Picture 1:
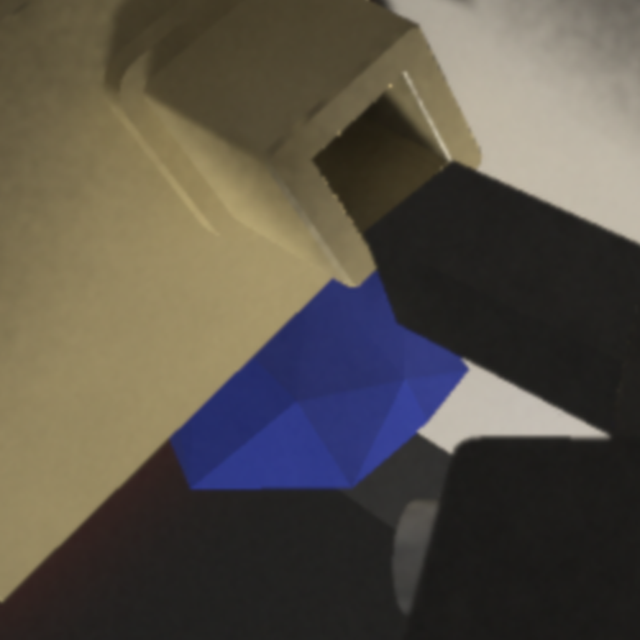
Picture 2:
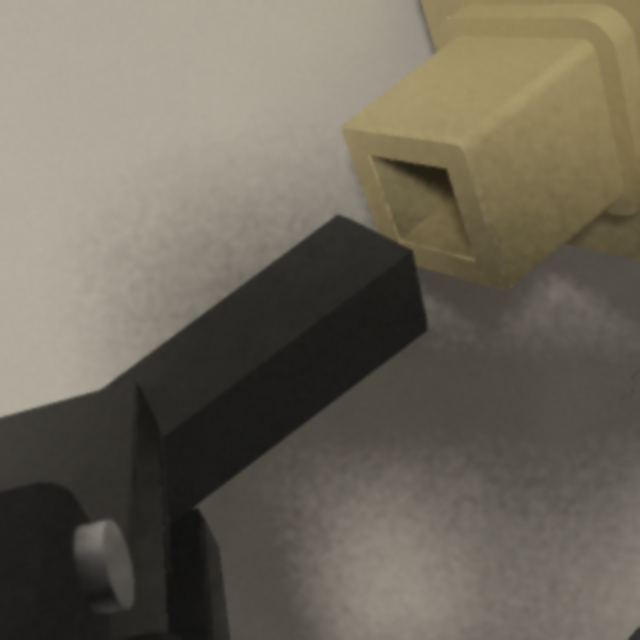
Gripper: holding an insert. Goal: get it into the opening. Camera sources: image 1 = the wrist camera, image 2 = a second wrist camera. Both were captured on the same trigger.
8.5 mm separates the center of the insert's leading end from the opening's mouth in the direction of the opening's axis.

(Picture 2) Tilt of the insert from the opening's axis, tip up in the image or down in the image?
Down

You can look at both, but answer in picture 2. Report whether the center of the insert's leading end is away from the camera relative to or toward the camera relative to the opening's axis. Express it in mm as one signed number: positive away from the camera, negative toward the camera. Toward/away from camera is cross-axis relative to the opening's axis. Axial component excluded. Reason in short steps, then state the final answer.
Picture 2: tip at [387, 268], opening at [420, 207]
Picture 1: tip at [419, 239], opening at [385, 160]
Let g be the gap along the axis, d the offset away from picture 2's camera, and s the offset downward in picture 2
s ≈ 2.5 mm
In picture 2 it looks 5.4 mm out along the axis: 0.86 g + 0.5 d - 0.01 s = 5.4
In picture 1 it looks 4.2 mm across the axis (down is positive): -0.98 d + 0.2 s = 4.2
Solving: g = 8.5 mm, d = -3.8 mm
Answer: -3.8

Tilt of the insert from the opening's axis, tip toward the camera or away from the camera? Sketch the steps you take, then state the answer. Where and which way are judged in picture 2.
If it were straight, the insert would be seen about 63° from end-on
It's seen about 65° from end-on
Its tail end leans 65 - 63 = 2° away from the camera, so its tip points toward the camera
Answer: Toward

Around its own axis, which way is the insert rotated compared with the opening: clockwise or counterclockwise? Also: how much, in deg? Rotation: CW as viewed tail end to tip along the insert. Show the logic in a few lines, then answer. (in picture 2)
Across its tip, its midline runs from [357, 251] to [420, 285]
Matched to the opening, that would run from [359, 257] to [418, 279]
So it's rolled about 10° clockwise
Answer: Clockwise, 10°
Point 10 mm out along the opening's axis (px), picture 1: [471, 206]
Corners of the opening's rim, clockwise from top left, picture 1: [313, 159], [405, 74], [450, 160], [366, 242]
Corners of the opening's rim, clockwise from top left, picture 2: [369, 156], [445, 169], [473, 260], [399, 240]
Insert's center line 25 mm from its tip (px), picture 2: [172, 428]
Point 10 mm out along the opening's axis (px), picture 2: [343, 269]
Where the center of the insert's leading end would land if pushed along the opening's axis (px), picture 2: [455, 214]
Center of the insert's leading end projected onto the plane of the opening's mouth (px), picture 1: [346, 199]

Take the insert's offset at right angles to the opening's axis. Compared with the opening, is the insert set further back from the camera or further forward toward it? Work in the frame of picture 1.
Further forward

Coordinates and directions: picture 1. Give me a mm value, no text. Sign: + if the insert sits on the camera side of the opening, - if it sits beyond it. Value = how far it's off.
1.6

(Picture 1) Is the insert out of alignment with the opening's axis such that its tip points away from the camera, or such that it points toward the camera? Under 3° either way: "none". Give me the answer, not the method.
none
